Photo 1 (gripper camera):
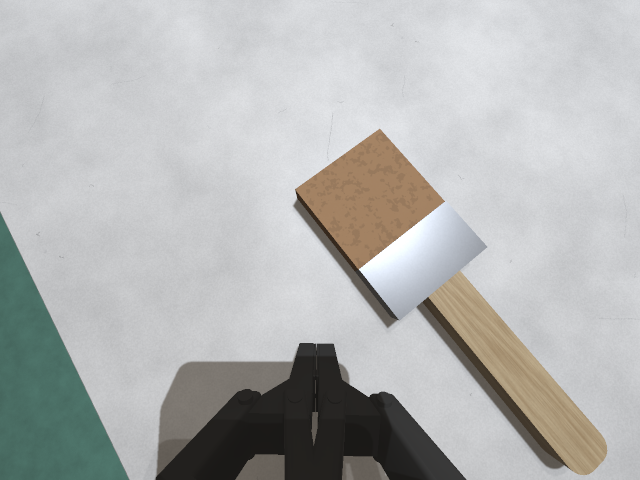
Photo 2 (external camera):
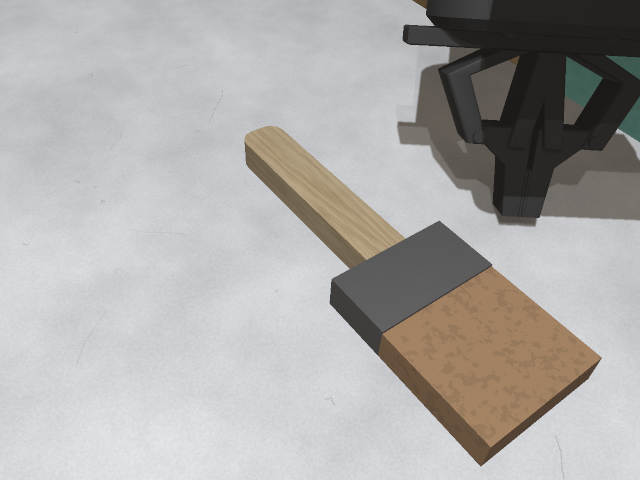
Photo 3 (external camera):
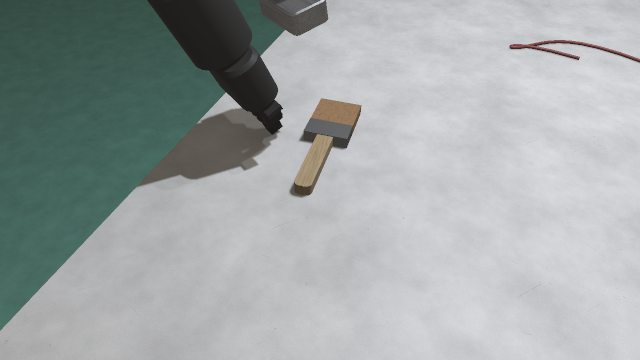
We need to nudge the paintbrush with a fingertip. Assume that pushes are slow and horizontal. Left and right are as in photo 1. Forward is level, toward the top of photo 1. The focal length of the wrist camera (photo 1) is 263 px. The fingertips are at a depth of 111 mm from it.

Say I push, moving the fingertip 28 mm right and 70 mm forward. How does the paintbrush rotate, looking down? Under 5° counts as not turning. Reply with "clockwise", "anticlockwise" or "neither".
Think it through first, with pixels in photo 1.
The push goes from [316, 359] to [376, 202].
In photo 1, it goes mostly up.
The center of mass is at [425, 269].
The push's line passes left of the center of mass.
Pushing up, left of the center of mass, turns it clockwise.
Answer: clockwise

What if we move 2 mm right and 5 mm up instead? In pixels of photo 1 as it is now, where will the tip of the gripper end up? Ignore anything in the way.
[320, 362]

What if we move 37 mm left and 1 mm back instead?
[228, 360]

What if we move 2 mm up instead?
[316, 360]
